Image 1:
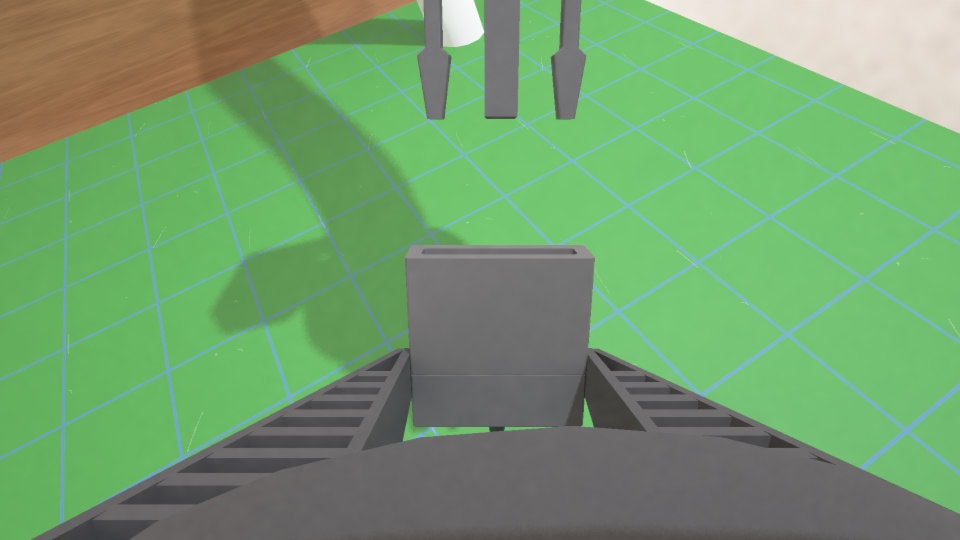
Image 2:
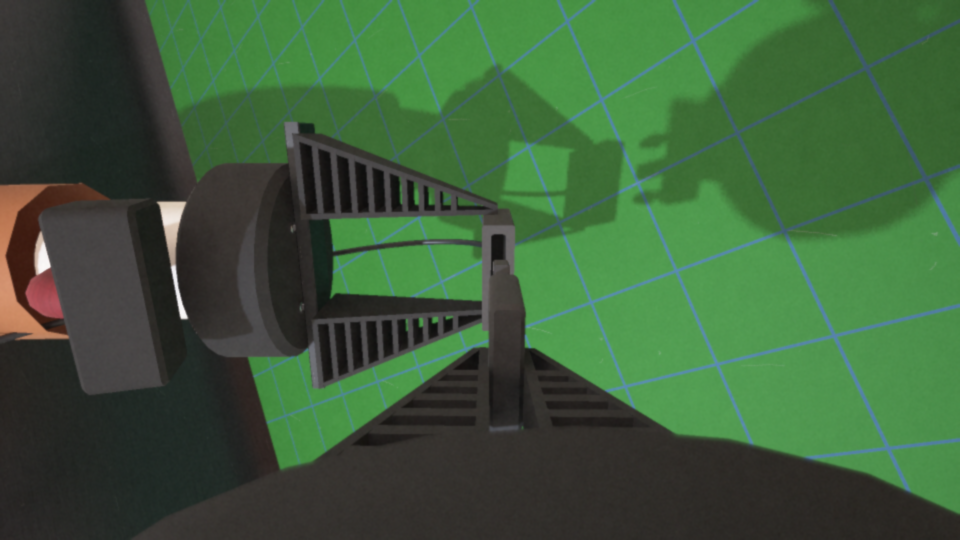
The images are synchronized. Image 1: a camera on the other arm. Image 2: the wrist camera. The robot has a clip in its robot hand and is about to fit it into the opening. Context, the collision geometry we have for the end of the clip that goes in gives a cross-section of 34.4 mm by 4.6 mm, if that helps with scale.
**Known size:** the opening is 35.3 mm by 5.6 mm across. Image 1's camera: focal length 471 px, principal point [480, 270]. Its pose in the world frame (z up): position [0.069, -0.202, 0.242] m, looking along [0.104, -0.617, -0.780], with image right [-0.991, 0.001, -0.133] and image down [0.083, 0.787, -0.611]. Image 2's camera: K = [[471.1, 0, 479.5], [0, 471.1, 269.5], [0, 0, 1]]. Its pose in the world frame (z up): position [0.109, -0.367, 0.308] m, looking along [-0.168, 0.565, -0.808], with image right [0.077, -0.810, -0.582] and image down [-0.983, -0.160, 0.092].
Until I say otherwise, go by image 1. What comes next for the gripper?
It's lined up and straight, so push it straight in.
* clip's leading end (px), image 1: [500, 119]
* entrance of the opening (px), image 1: [499, 251]
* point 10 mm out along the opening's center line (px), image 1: [499, 208]
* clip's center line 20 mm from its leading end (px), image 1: [501, 14]
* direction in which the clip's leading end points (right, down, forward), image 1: [0.00, 0.96, 0.29]
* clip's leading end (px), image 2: [500, 306]
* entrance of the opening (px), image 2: [498, 280]
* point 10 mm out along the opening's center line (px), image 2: [498, 288]
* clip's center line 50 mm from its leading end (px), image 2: [506, 387]
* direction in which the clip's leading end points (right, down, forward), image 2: [0.01, -0.27, 0.96]
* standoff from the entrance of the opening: 29 mm
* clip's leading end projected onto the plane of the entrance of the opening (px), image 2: [498, 280]
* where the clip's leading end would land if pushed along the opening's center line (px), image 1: [499, 251]
